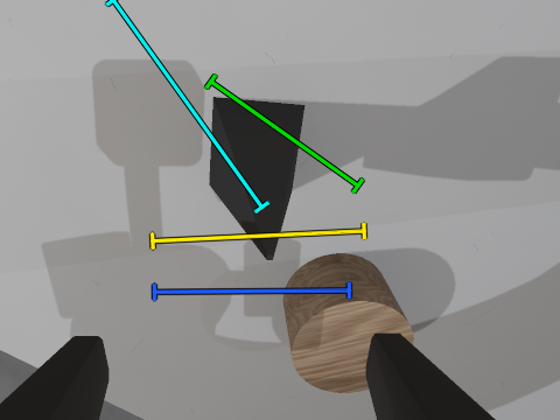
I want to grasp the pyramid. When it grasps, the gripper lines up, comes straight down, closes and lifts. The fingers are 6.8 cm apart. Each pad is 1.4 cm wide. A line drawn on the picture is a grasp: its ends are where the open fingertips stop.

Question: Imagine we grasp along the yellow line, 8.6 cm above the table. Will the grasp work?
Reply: Yes.
